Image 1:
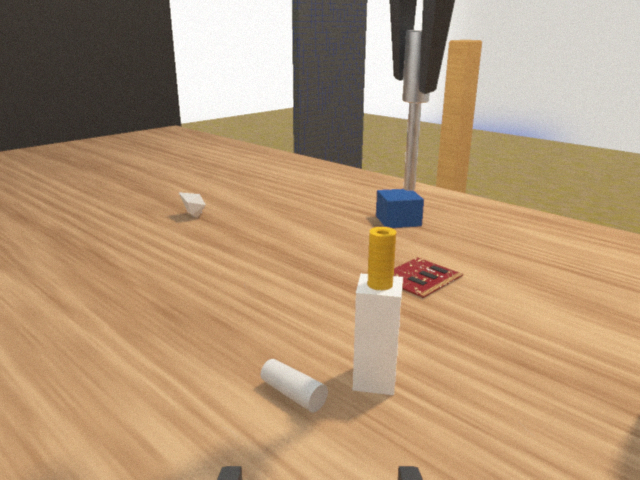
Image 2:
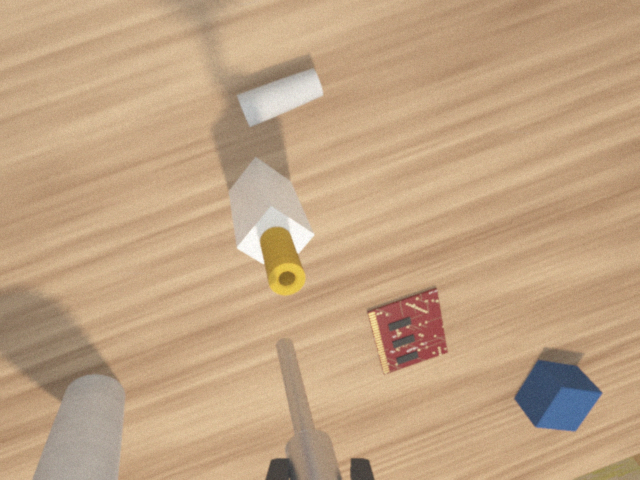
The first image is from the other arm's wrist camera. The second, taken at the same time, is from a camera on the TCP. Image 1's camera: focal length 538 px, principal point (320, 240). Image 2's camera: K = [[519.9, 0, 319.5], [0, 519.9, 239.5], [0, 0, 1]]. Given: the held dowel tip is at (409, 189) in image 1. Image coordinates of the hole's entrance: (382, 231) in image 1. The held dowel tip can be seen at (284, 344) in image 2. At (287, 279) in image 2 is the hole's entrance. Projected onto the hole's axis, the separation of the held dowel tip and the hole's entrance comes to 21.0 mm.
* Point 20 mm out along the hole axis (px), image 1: (384, 191)
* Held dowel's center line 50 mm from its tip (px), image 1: (417, 78)
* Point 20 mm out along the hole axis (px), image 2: (296, 313)
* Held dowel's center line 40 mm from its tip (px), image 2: (307, 444)
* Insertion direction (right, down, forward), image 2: [-0.21, -0.46, 0.86]
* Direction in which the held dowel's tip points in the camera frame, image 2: [-0.21, -0.46, 0.86]
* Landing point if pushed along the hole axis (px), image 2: (275, 306)
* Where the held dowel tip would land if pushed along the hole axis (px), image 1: (406, 230)
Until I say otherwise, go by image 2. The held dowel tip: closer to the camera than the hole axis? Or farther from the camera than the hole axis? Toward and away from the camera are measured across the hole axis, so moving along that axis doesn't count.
Farther
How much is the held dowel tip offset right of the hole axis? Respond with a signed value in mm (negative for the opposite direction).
-6
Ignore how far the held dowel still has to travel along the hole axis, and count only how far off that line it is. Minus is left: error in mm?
-6 mm
